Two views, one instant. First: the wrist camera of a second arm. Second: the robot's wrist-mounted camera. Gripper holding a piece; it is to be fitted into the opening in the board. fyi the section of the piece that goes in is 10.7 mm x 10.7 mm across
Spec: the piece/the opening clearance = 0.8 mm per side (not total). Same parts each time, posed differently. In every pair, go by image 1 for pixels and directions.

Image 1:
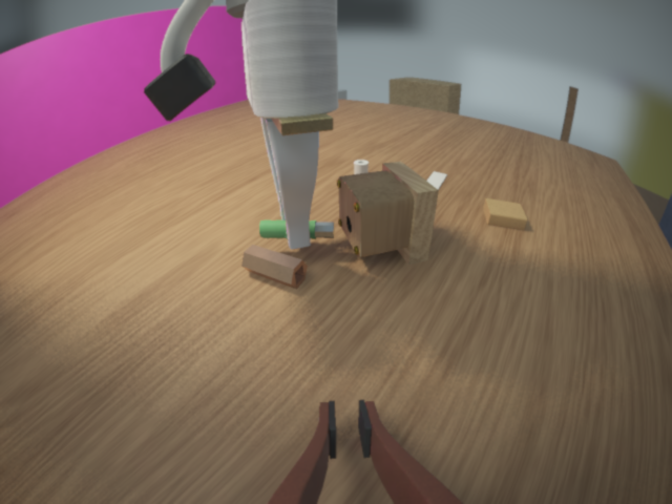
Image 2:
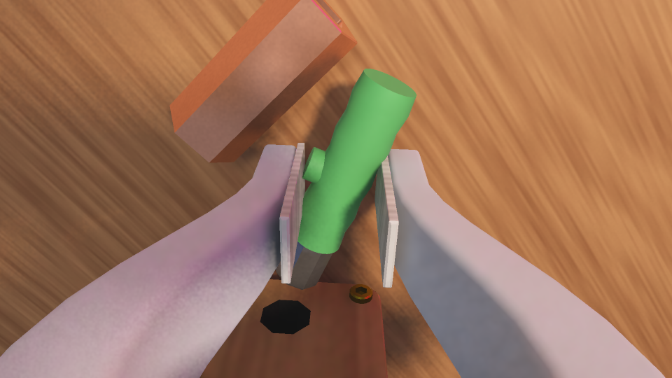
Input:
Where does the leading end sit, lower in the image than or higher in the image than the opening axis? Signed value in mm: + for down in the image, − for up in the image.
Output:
2.2
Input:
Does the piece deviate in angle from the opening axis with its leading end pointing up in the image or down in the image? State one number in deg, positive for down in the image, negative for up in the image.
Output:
12
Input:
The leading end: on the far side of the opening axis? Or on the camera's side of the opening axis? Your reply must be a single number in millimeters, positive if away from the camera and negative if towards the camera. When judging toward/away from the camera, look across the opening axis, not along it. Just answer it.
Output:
3.9
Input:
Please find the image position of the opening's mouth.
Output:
[348, 224]

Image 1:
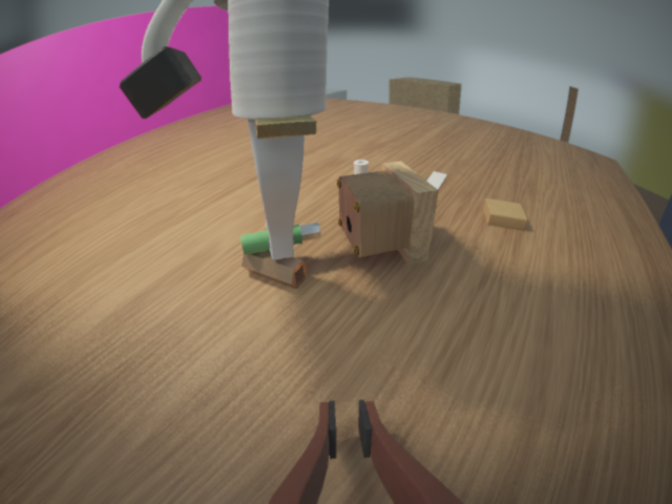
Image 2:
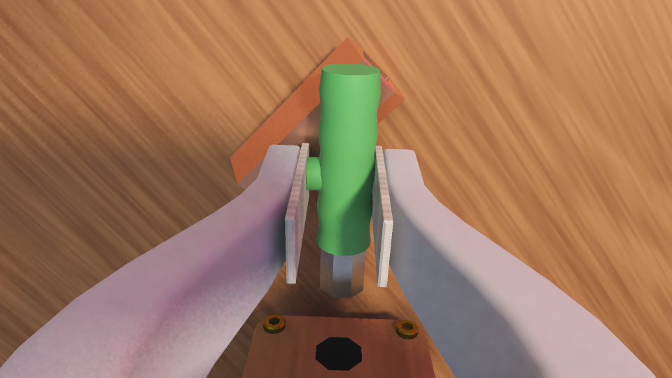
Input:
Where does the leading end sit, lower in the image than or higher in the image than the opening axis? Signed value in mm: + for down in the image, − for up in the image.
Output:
0.3
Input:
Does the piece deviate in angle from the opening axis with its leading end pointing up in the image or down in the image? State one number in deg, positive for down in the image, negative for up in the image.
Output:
0
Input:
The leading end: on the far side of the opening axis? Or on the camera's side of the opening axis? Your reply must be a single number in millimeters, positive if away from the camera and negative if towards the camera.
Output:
0.2
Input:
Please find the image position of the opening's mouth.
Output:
[348, 224]

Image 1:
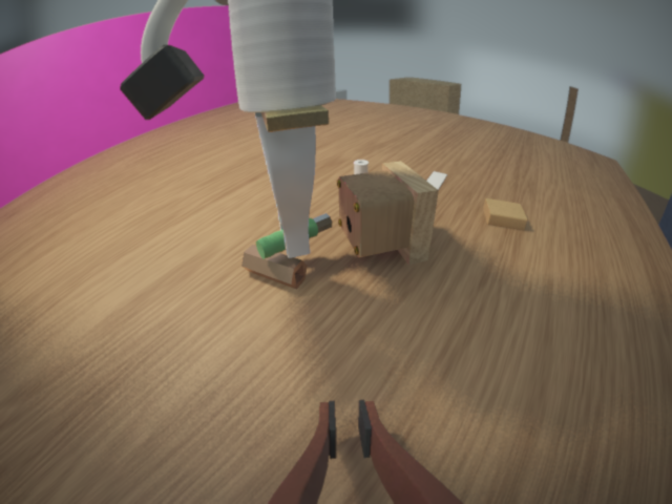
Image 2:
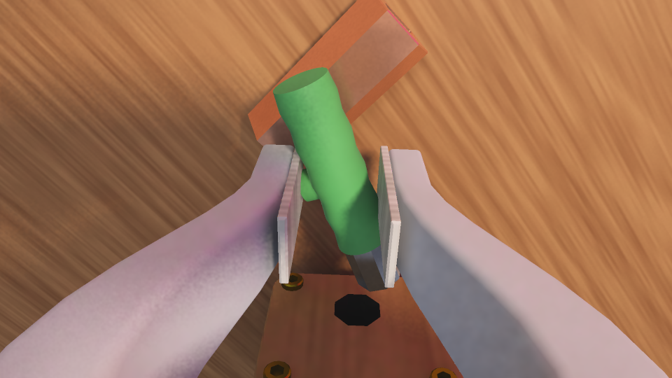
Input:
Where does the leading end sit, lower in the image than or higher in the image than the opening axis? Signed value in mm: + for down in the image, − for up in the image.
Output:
-5.1
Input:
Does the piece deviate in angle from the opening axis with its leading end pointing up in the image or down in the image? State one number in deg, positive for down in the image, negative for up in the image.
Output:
-11
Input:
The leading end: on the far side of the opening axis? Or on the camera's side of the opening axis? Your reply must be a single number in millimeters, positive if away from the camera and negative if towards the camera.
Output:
2.7
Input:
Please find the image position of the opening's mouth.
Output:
[348, 224]

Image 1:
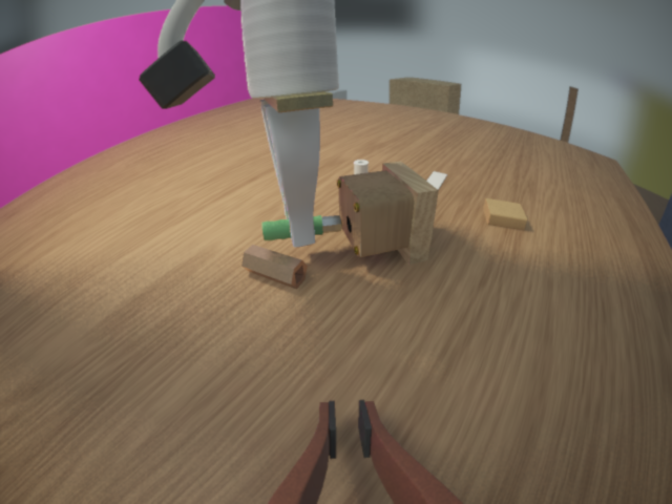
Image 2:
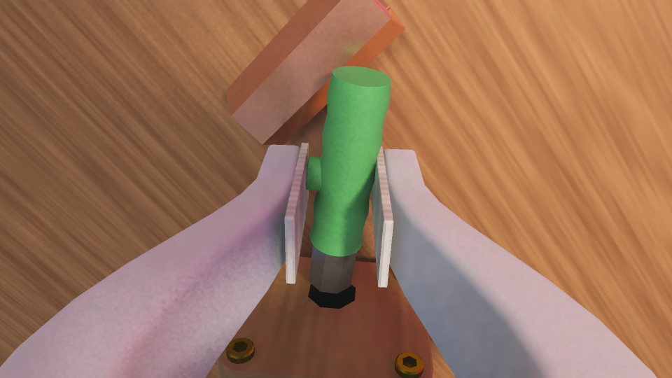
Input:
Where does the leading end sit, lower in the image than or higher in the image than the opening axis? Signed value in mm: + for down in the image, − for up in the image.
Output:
-1.9
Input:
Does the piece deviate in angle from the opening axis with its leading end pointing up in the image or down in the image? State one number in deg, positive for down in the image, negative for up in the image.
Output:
4
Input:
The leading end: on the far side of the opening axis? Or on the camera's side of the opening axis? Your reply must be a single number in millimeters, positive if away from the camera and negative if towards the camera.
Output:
-1.8
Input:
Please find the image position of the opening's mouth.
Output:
[348, 224]

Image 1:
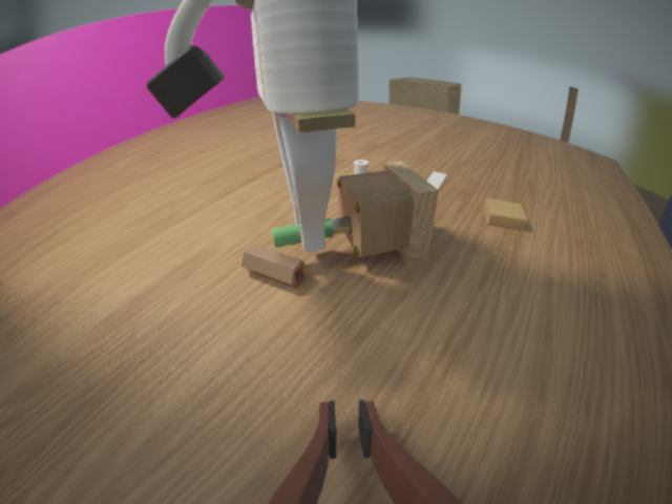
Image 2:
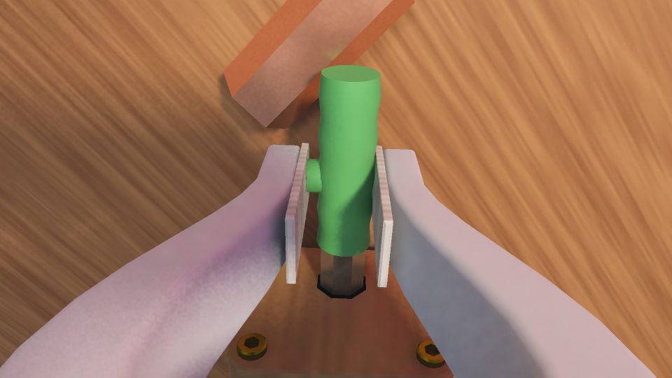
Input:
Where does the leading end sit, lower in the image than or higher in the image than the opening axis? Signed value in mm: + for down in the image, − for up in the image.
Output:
0.0
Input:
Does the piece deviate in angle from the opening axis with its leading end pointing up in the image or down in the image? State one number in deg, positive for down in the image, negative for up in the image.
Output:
0
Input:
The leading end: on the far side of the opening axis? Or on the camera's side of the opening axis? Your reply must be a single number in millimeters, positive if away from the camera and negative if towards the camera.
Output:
0.0
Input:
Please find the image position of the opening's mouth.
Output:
[348, 224]

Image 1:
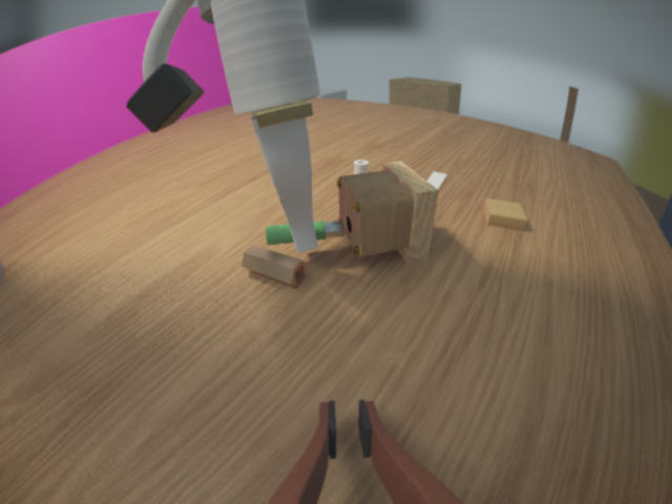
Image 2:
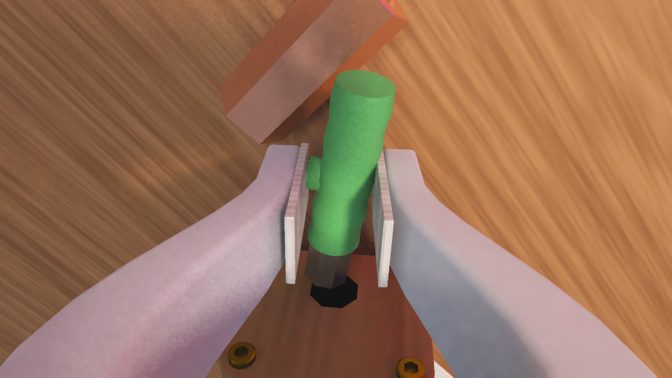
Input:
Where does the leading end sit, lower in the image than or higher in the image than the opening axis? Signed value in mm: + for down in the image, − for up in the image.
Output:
2.2
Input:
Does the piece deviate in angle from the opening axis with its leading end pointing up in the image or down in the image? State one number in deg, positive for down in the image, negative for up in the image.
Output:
5
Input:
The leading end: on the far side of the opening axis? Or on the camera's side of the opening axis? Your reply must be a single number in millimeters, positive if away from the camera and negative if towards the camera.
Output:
-1.4
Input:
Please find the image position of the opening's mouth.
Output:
[348, 224]
